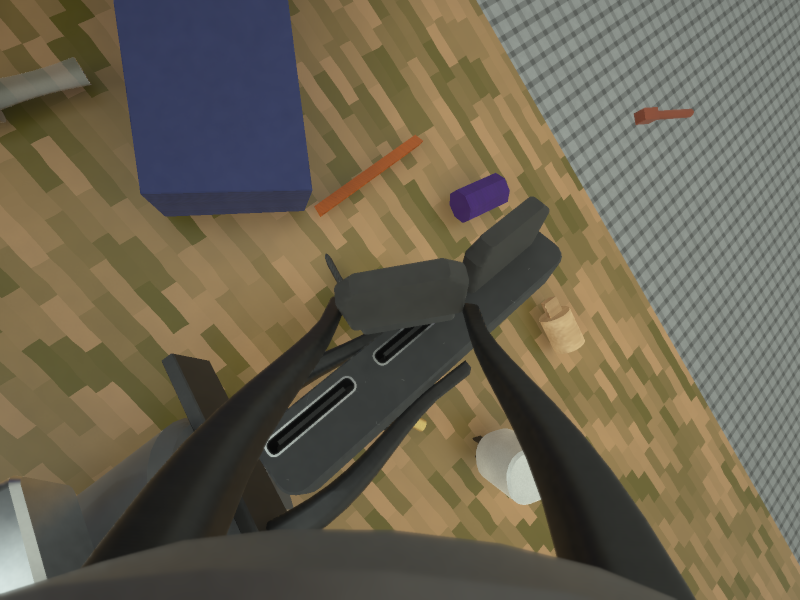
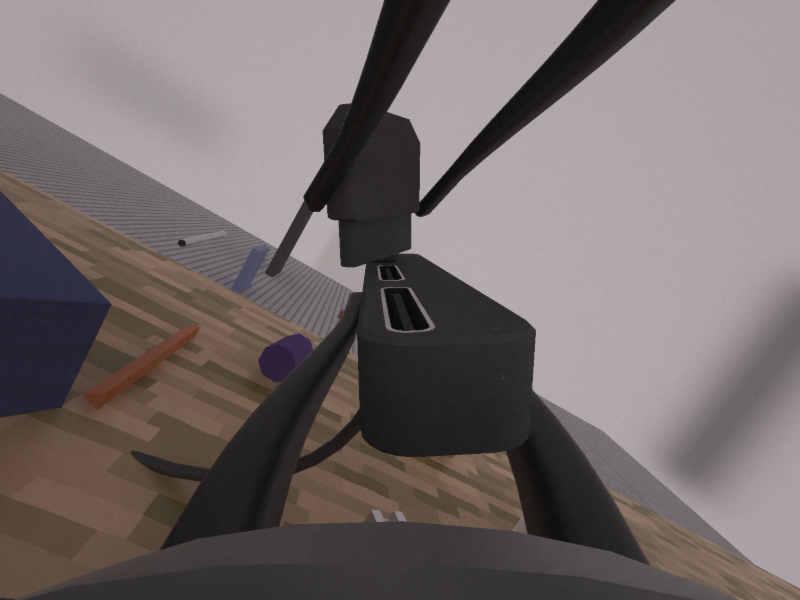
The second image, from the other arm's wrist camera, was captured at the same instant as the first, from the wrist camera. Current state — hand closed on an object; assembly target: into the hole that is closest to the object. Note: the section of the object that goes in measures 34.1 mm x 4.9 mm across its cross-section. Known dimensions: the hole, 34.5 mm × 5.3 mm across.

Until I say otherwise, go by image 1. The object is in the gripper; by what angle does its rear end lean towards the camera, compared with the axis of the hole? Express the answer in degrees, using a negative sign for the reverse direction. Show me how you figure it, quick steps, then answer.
If it were straight, the object would be seen about 23° from end-on
It's seen about 19° from end-on
Its rear end leans 23 - 19 = 4° towards the camera, so its leading end points away from the camera
Answer: 4
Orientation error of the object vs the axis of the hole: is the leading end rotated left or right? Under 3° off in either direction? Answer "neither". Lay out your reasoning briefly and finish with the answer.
Leading end at [407, 321]
30 mm back along its center line: [401, 288]
If it were straight, that would be at [409, 282]
The difference has a component of 7.3 px left
At about 3.43 px/mm, that's 7.3 / 3.43 = 2.1 mm
Its rear end leans asin(2.1 / 30) = 4° that way, so its leading end points right
Answer: right
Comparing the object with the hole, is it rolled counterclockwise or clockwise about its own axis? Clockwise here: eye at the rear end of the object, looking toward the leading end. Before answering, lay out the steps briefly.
Across its leading end, its midline runs from [361, 329] to [453, 313]
Matched to the hole, that would run from [372, 352] to [441, 291]
So it's rolled about 33° clockwise
Answer: clockwise
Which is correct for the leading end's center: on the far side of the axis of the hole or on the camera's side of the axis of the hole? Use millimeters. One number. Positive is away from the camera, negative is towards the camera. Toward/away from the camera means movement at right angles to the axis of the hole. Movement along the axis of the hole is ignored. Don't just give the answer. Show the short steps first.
Image 1: leading end at [407, 321], hole at [412, 330]
Image 2: leading end at [380, 256], hole at [389, 271]
Let g be the gap along the axis, d the offset away from image 1's camera, and s the offset to the right in image 1
s ≈ -2.0 mm
In image 1 it looks 3.3 mm out along the axis: 0.36 g + 0.93 d + 0.02 s = 3.3
In image 2 it looks 4.5 mm out along the axis: 0.99 g + 0.08 d + 0.09 s = 4.5
Solving: g = 4.6 mm, d = 1.8 mm
Answer: 1.8
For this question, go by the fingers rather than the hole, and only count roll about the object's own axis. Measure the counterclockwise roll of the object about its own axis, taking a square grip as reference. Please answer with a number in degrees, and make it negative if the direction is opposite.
12
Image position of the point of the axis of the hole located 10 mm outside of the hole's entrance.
[413, 320]
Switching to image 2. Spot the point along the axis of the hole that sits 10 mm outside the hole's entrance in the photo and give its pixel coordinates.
[388, 237]
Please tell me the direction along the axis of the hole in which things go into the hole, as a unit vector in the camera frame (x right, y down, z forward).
[0.01, 0.98, 0.20]
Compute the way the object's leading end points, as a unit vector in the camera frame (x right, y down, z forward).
[0.00, 0.96, 0.30]
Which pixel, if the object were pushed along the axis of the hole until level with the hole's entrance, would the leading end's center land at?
[380, 272]
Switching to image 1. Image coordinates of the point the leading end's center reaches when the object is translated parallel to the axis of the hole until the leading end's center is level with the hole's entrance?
[407, 326]
